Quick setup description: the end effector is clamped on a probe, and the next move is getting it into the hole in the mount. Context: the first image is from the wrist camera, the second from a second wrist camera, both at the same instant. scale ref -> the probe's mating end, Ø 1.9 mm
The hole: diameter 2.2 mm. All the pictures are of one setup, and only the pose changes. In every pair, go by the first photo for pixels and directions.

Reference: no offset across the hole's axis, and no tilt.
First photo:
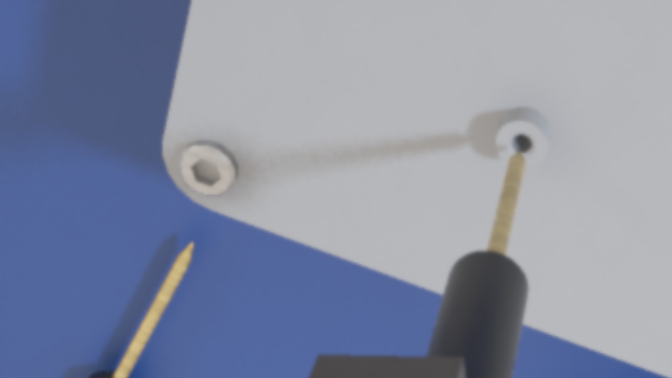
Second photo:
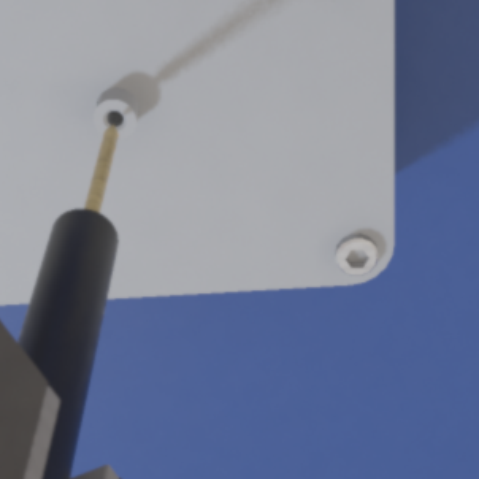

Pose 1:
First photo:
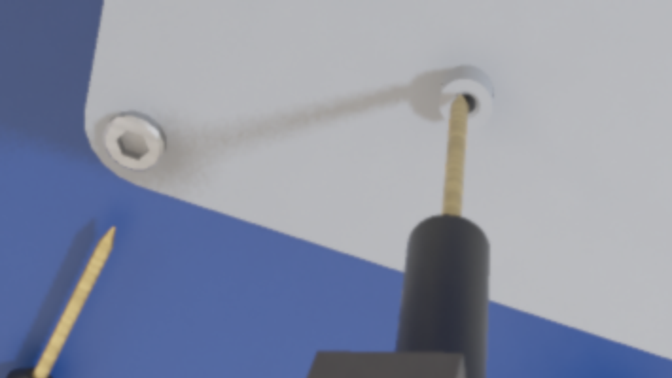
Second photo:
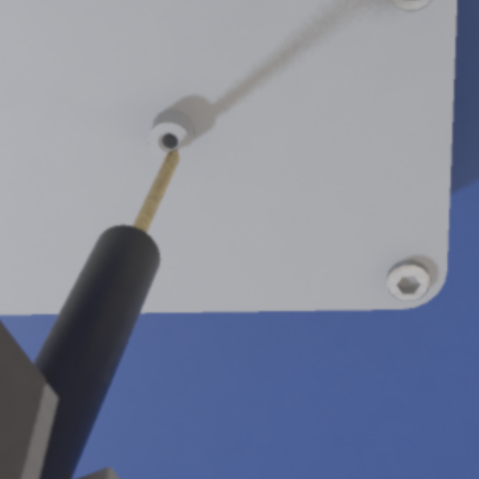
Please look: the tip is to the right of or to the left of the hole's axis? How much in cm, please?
left, 0.07 cm

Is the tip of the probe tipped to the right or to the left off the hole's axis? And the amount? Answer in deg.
left, 1°

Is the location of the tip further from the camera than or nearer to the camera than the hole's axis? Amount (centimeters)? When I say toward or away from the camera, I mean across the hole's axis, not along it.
nearer, 0.11 cm
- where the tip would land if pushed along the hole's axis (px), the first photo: [460, 94]
